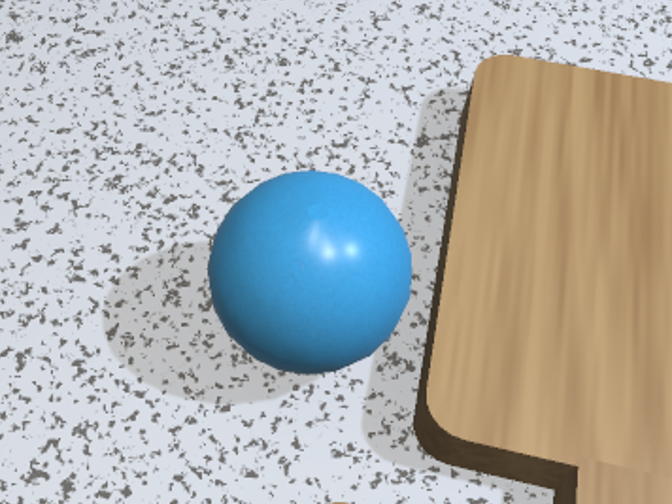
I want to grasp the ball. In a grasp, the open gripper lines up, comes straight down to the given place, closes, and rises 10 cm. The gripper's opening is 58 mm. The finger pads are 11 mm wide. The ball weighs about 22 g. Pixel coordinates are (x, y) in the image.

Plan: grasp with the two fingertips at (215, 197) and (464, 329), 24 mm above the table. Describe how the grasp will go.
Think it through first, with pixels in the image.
Way in: clear.
The fingers overlap it by 18 mm from their tips.
Width at the pads: 40 mm
Once gripped, the pads press on it about 10° from head-on.
Weight: about 22 g
Center of mass: (308, 273), 3 mm horizontally from the middle of where it's gripped
The pads can hold that.
Answer: It's held firmly, and lifts cleanly.
